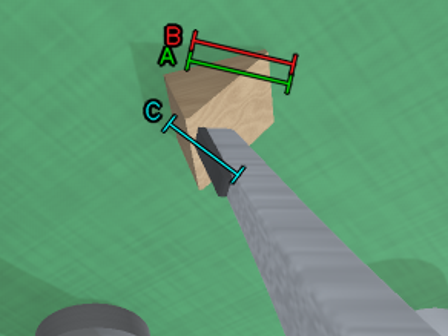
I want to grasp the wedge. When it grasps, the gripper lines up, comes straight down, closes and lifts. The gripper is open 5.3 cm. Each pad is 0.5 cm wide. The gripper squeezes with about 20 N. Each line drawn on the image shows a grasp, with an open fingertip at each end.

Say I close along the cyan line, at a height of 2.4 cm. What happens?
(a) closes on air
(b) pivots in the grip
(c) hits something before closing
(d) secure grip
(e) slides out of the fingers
e
